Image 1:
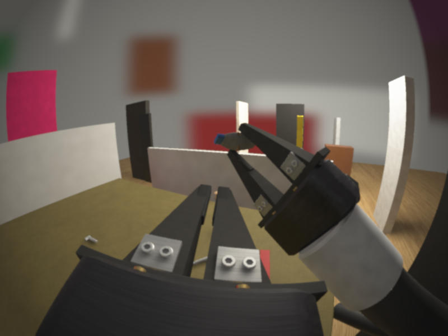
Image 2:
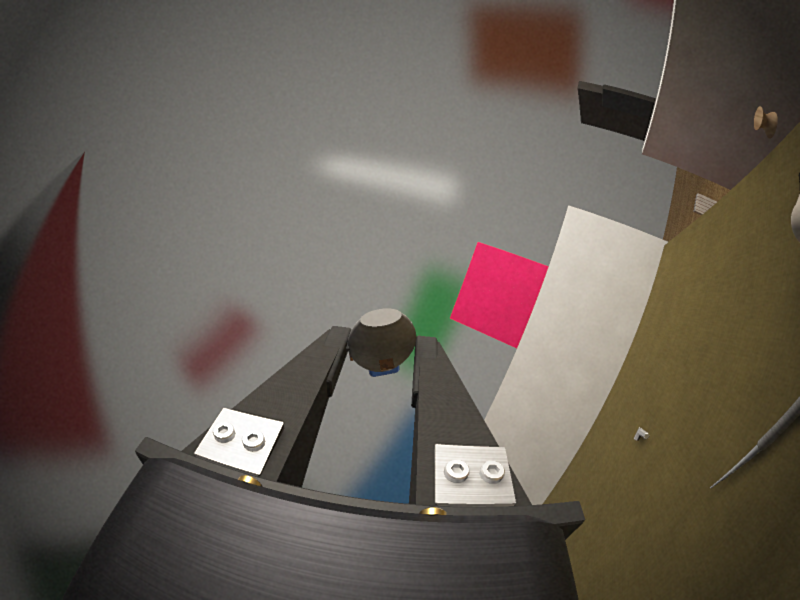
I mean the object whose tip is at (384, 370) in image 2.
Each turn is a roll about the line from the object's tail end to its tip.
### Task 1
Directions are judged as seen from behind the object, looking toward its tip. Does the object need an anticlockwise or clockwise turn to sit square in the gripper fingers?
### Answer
clockwise

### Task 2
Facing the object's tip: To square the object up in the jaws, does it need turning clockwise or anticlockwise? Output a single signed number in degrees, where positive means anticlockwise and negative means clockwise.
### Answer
18

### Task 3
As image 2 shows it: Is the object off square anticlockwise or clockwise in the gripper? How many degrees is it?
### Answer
anticlockwise, 18°

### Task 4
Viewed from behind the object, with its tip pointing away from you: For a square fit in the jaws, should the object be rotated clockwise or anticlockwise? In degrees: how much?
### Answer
clockwise, 18°
